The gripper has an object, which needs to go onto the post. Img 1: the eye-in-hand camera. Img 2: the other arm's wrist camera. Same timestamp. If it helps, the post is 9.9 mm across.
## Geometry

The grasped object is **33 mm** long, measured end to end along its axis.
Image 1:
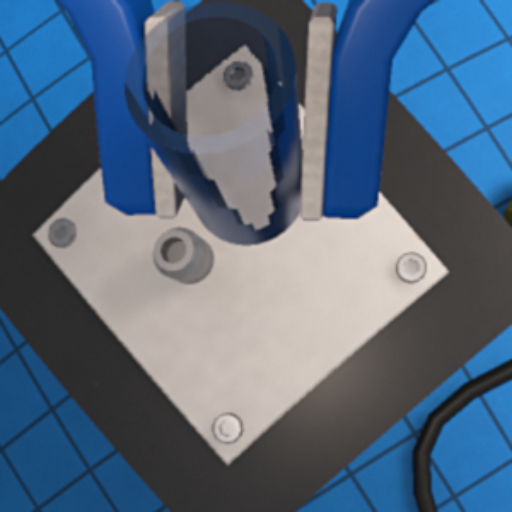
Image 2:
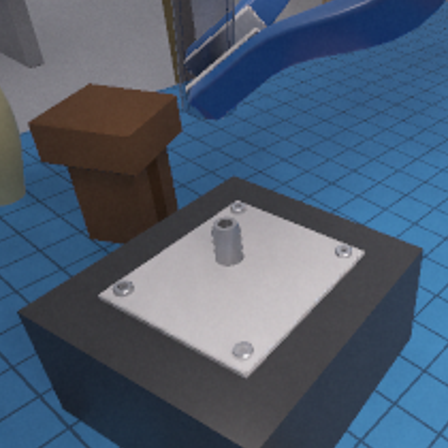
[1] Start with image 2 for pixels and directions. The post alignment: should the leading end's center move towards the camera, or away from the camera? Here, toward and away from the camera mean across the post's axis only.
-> Away
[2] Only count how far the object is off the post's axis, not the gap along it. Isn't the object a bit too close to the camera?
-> Yes
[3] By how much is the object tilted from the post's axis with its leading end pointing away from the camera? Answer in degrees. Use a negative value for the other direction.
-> 2
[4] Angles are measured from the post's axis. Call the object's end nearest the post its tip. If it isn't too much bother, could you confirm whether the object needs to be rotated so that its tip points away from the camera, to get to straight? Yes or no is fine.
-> No
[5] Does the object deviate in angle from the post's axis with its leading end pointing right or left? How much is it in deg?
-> Left, 4°
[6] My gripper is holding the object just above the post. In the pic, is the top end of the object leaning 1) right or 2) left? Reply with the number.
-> 1
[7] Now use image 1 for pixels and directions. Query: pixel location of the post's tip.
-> (173, 250)
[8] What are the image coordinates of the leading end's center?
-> (249, 191)
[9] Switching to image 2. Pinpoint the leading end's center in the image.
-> (209, 107)
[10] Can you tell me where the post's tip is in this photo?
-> (225, 223)
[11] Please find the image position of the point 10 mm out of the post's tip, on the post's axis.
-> (221, 198)
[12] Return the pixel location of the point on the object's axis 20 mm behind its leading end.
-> (204, 26)
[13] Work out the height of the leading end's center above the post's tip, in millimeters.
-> 51.6 mm
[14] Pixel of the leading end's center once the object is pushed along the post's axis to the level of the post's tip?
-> (230, 264)
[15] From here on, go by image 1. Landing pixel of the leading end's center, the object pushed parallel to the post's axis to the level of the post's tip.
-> (290, 253)
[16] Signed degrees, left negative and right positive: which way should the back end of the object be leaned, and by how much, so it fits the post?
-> -3°
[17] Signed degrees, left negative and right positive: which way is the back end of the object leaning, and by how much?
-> +3°
